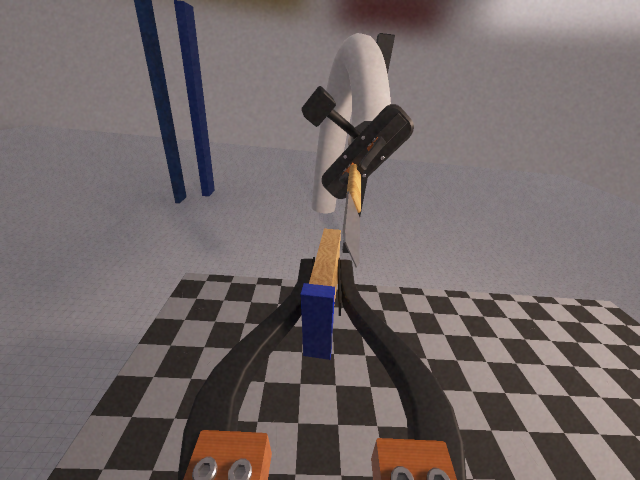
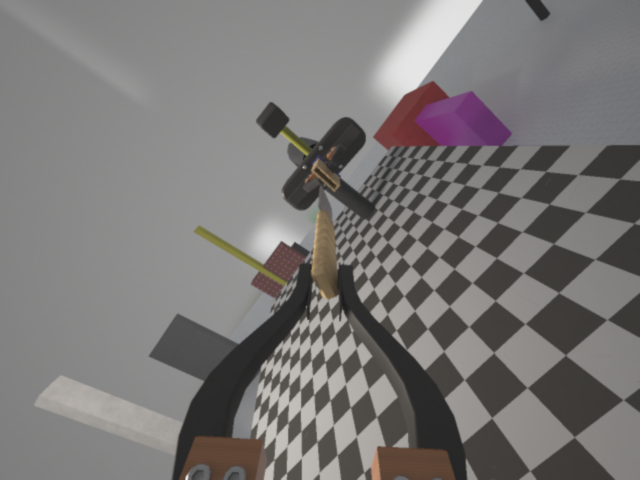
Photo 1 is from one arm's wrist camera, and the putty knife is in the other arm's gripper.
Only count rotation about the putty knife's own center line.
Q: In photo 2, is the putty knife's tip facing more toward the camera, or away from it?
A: away

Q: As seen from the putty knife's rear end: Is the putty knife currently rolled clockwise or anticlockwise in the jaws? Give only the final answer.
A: anticlockwise

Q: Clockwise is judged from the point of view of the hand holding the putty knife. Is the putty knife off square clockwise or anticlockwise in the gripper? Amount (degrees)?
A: 25 degrees anticlockwise

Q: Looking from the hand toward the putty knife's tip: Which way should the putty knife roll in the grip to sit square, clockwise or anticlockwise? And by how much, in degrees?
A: 25 degrees clockwise

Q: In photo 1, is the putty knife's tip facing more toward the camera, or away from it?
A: toward
